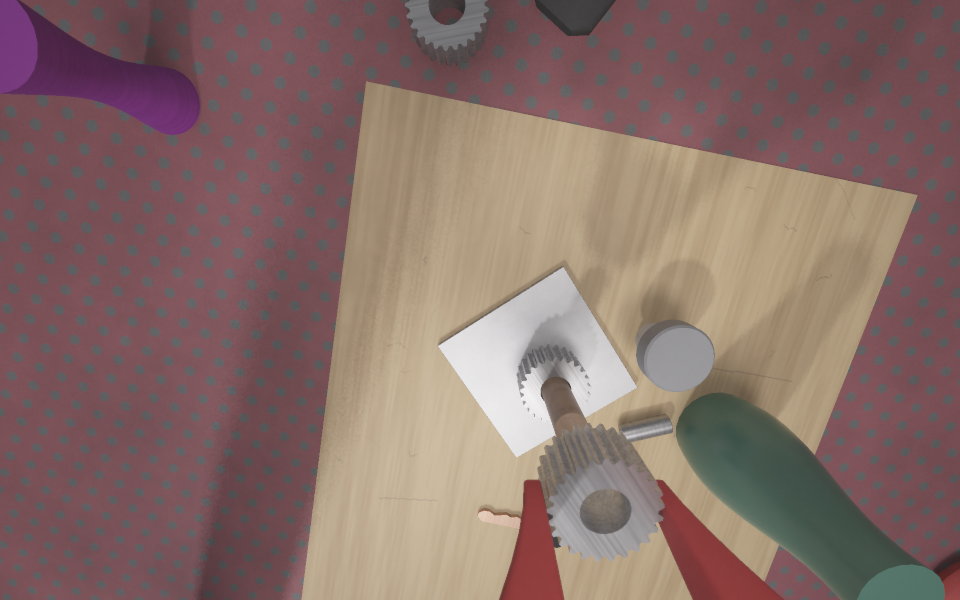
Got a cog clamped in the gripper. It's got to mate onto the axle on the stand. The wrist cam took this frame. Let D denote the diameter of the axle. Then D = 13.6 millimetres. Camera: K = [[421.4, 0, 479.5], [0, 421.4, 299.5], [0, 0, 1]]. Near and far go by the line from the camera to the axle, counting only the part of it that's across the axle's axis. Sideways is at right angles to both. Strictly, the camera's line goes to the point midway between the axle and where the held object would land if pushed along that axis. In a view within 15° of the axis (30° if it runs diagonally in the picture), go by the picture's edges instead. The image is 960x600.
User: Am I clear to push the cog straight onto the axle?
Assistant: Yes. It's lined up and straight, so push it straight on.
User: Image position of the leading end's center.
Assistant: [587, 469]
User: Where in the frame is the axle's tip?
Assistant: [571, 428]
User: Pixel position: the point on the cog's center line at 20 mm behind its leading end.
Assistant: [605, 510]
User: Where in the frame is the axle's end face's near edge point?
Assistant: [565, 414]
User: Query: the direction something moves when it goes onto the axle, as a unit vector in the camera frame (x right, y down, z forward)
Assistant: [0.00, -0.21, 0.98]
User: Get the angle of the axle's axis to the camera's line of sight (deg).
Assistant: 31 degrees
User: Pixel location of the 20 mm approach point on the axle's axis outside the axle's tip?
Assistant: [583, 457]
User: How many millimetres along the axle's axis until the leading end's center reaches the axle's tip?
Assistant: 26 mm
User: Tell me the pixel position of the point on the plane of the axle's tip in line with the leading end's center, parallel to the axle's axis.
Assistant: [571, 429]
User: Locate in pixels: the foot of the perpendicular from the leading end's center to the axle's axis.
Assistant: [587, 467]
